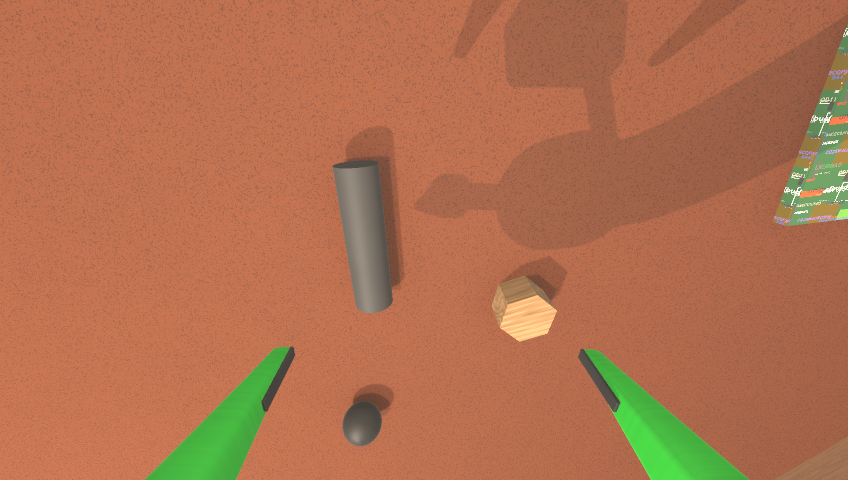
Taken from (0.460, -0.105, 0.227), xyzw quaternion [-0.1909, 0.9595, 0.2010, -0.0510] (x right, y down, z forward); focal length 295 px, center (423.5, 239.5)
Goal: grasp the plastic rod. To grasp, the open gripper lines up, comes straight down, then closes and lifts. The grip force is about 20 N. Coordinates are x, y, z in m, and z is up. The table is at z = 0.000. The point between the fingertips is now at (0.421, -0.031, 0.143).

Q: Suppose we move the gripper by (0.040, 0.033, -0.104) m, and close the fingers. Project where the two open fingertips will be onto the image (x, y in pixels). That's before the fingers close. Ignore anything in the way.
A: (282, 257) and (433, 260)

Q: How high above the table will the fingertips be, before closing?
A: 0.039 m

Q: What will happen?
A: The fingers miss it, and close on air.

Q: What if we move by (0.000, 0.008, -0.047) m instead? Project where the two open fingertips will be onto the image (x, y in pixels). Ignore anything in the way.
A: (325, 294) and (526, 297)

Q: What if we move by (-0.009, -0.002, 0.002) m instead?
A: (317, 358) and (605, 360)

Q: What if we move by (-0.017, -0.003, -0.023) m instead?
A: (352, 318) and (586, 321)

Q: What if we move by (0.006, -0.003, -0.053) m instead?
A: (321, 268) and (523, 271)

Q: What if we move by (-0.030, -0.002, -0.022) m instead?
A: (381, 330) and (612, 332)

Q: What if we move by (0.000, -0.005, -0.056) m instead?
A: (336, 266) and (533, 269)

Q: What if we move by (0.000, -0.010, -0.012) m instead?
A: (311, 310) and (579, 313)

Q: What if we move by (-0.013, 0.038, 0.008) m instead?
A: (299, 442) and (561, 441)
